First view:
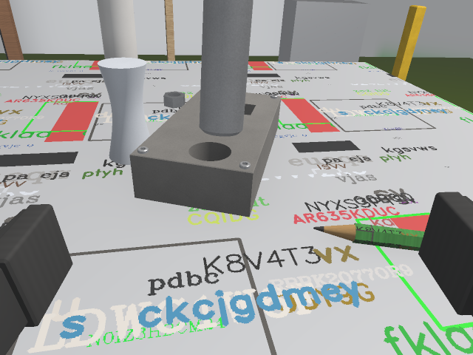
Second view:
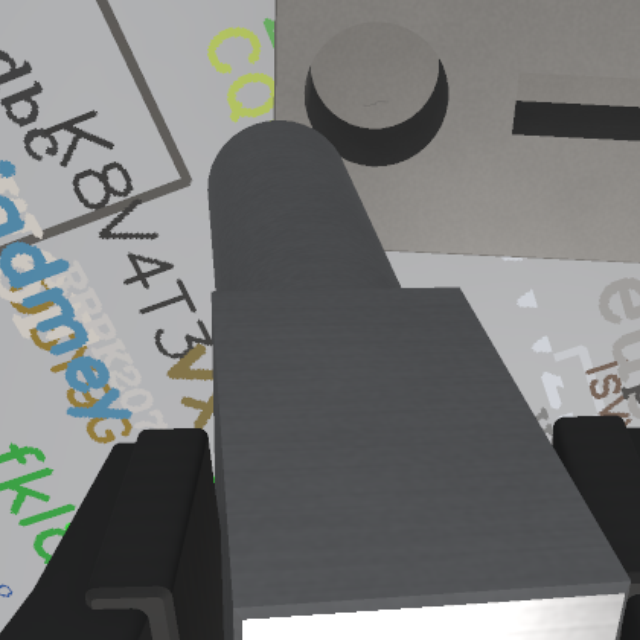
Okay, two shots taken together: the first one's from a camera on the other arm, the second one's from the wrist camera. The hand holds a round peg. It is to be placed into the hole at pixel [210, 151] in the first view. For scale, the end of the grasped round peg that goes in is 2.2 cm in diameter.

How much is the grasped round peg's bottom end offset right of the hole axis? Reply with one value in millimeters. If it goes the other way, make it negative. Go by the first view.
5.7
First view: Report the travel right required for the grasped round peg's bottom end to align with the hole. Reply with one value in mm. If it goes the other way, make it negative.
-5.7
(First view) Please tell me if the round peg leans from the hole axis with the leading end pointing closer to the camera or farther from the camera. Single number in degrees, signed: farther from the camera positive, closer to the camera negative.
-9
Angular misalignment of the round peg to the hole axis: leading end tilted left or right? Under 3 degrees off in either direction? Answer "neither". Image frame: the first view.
neither
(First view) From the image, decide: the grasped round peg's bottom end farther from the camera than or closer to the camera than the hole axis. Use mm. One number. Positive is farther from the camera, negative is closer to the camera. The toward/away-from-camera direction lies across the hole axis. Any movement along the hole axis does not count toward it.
-17.4
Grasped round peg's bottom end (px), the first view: (220, 131)
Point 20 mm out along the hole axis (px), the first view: (210, 118)
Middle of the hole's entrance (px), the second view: (376, 96)
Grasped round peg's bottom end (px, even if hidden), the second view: (277, 185)
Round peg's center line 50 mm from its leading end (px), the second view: (313, 323)
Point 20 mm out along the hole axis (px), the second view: (378, 128)
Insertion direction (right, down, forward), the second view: [-0.01, -0.48, 0.88]
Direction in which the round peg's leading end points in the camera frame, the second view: [-0.16, -0.47, 0.87]
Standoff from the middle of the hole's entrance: 19.8 mm
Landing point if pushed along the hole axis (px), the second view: (285, 149)
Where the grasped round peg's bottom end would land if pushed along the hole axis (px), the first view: (220, 165)
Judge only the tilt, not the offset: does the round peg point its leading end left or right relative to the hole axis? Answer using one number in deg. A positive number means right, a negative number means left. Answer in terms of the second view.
-9
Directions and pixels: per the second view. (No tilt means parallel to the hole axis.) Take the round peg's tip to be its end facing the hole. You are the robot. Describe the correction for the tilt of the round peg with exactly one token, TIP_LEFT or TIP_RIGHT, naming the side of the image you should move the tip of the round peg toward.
TIP_RIGHT
